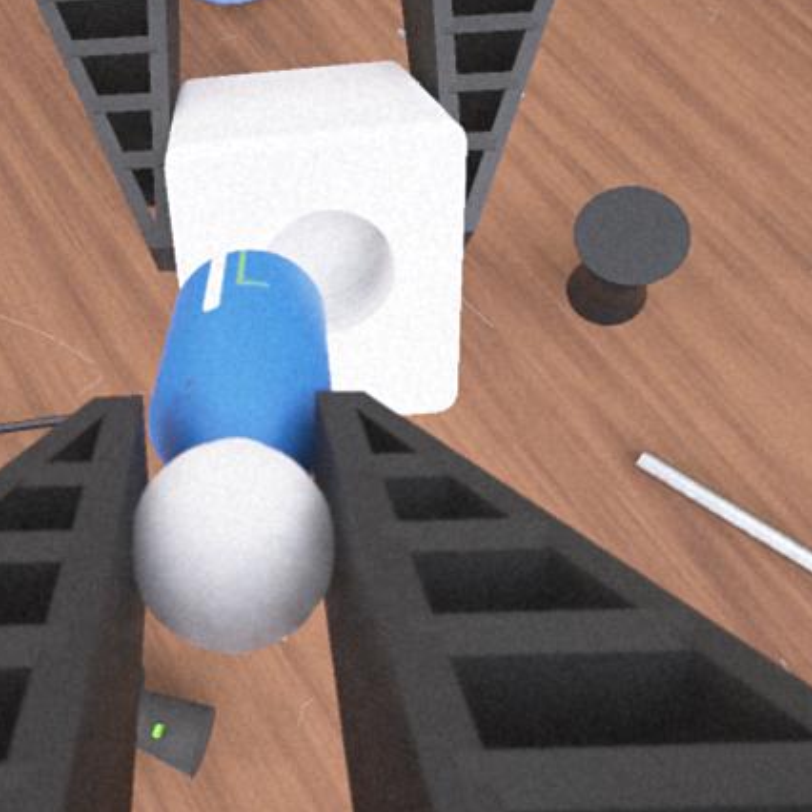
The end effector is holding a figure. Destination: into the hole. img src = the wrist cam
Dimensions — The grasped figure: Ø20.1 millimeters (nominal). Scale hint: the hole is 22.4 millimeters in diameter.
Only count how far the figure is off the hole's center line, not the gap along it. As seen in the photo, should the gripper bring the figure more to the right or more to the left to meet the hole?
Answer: It should bring it more to the right.
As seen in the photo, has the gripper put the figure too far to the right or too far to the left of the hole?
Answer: It has put it too far to the left.
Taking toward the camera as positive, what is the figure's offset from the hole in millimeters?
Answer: 8.9 mm
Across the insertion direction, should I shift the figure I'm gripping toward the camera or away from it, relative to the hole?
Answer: I should shift it away from the camera.
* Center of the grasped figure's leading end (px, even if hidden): (249, 317)
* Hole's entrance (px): (327, 273)
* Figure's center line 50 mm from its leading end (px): (229, 585)
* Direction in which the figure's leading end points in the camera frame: [0.06, -0.46, 0.89]
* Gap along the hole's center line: 28.6 mm
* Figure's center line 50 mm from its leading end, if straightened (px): (269, 587)
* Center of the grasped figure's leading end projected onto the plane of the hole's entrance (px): (243, 238)
